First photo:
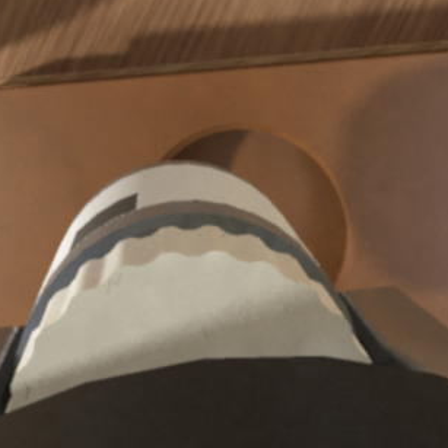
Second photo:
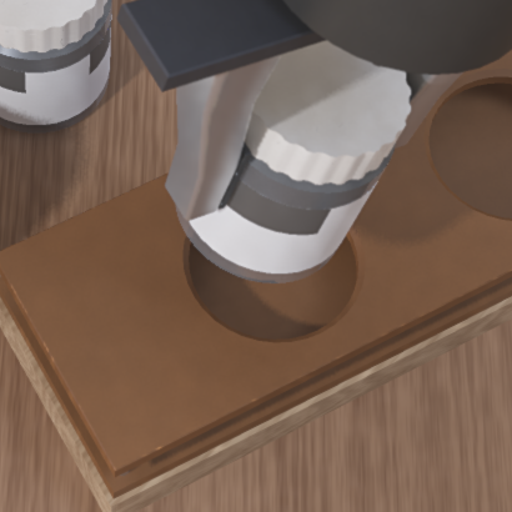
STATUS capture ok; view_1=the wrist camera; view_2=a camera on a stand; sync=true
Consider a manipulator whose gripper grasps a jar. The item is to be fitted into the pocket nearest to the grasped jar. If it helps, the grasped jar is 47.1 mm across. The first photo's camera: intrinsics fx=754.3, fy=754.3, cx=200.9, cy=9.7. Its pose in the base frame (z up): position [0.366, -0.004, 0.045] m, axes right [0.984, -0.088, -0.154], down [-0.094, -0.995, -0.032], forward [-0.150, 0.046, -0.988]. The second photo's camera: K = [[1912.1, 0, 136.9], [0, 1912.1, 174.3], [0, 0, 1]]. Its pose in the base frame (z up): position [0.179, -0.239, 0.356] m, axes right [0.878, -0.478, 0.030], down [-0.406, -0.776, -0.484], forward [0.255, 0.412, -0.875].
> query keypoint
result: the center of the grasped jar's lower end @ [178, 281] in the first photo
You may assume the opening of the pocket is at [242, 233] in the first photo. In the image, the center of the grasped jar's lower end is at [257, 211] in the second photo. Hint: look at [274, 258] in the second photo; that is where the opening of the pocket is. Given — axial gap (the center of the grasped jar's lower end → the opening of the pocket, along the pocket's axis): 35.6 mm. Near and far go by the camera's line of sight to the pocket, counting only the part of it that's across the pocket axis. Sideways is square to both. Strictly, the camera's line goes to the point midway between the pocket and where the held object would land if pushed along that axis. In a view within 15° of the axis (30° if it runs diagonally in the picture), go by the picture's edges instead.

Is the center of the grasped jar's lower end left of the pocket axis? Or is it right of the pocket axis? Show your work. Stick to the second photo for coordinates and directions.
Leading end at [257, 211], pocket at [274, 258]
Gap along the axis ≈ 35.6 mm
Pushed straight in, it lands at [246, 269]
Its miss has a component of 24.8 px left
Scale that way ≈ 3.49 px/mm
Offset = 24.8 / 3.49 = 7.1 mm
=> Left
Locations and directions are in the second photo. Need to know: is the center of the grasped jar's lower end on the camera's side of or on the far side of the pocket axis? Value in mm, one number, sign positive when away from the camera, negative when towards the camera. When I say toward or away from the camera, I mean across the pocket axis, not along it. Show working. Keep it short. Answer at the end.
The second photo: leading end at [257, 211], pocket at [274, 258]
The first photo: leading end at [178, 281], pocket at [242, 233]
Let g be the gap along the axis, d the offset away from the second photo's camera, and s the offset to the right in the second photo
s ≈ -7.1 mm
In the second photo it looks 11.4 mm out along the axis: 0.45 g + 0.89 d + 0.01 s = 11.4
In the first photo it looks 12.9 mm out along the axis: 0.27 g - 0.93 d + 0.24 s = 12.9
Solving: g = 35.9 mm, d = -5.3 mm
=> -5.3
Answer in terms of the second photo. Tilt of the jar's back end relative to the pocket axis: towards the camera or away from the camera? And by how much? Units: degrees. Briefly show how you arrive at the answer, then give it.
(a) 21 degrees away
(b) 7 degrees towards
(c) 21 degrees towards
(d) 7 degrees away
Leading end at [257, 211]
50 mm back along its center line: [312, 104]
If it were straight, that would be at [274, 117]
The difference has a component of 22.3 px away from the camera
At about 3.44 px/mm, that's 22.3 / 3.44 = 6.5 mm
Its back end leans asin(6.5 / 50) = 7° that way, so its leading end points towards the camera
=> d
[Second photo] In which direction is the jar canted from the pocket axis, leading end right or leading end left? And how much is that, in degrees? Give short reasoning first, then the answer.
Leading end at [257, 211]
50 mm back along its center line: [312, 104]
If it were straight, that would be at [274, 117]
The difference has a component of 35.2 px right
At about 4.04 px/mm, that's 35.2 / 4.04 = 8.7 mm
Its back end leans asin(8.7 / 50) = 10° that way, so its leading end points left
=> 10 degrees left
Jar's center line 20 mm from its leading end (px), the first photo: [182, 319]
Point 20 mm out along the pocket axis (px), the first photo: [233, 258]
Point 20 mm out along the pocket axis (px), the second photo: [280, 226]
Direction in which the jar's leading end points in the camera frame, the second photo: [-0.23, 0.55, 0.80]
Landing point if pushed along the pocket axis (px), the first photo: [205, 233]
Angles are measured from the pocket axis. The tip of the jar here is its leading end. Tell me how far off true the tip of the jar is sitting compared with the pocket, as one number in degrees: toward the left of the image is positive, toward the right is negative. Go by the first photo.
11°
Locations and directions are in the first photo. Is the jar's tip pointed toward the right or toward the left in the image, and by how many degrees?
Toward the left, 11°
